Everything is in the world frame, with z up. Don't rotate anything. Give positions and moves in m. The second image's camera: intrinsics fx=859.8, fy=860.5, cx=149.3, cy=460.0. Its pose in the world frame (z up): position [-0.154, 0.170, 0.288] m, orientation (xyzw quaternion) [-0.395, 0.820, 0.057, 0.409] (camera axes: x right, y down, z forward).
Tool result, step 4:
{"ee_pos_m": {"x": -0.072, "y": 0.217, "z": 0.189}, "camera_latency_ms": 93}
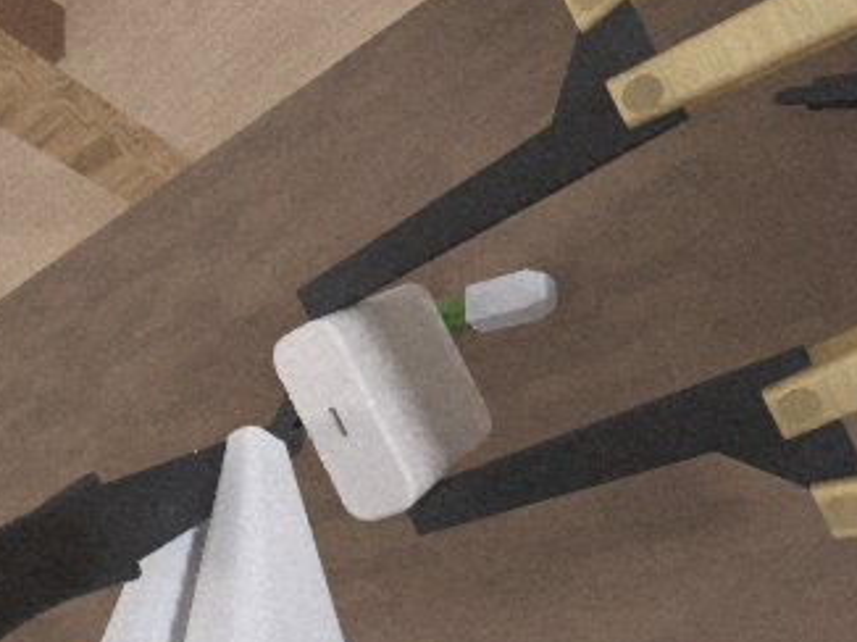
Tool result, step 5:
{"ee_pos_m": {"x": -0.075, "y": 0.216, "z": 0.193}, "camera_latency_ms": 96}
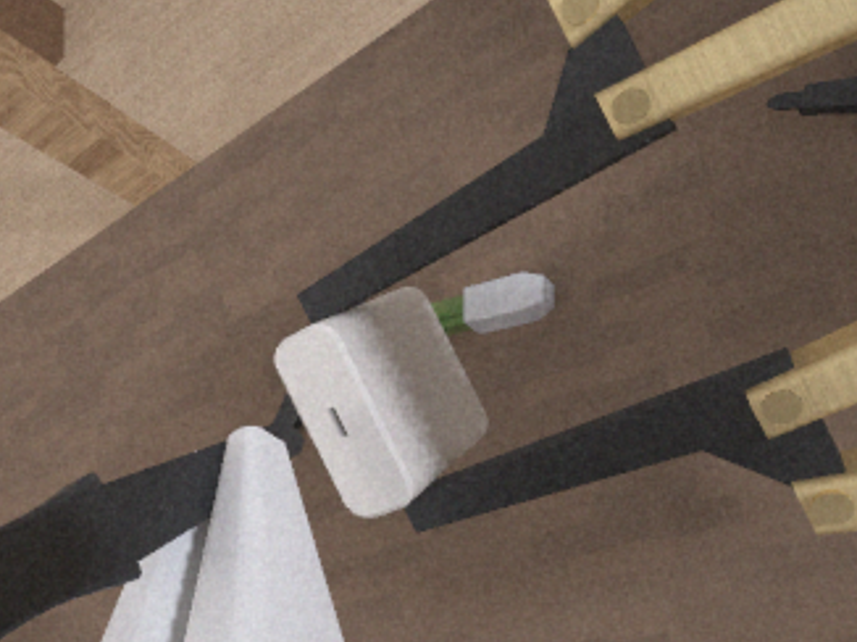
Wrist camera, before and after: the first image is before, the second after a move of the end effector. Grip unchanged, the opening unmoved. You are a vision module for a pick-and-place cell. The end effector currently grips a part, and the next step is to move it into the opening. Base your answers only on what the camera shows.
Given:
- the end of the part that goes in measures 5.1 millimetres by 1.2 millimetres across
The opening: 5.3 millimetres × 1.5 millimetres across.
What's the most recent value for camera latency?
96 ms
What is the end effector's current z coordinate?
0.193 m
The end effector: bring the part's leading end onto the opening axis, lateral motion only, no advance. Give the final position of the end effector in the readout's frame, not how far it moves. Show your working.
Now at {"x": -0.075, "y": 0.216, "z": 0.193}
Move by {"x": -0.003, "y": -0.004, "z": 0.000}
x: -0.075 - 0.003 = -0.078
y: 0.216 - 0.004 = 0.212
z: 0.193 + 0.000 = 0.193
Final answer: {"x": -0.078, "y": 0.212, "z": 0.193}
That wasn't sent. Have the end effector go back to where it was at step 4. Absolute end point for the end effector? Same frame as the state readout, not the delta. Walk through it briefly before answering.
Now at {"x": -0.075, "y": 0.216, "z": 0.193}
Move by {"x": 0.003, "y": 0.001, "z": -0.004}
x: -0.075 + 0.003 = -0.072
y: 0.216 + 0.001 = 0.217
z: 0.193 - 0.004 = 0.189
Final answer: {"x": -0.072, "y": 0.217, "z": 0.189}
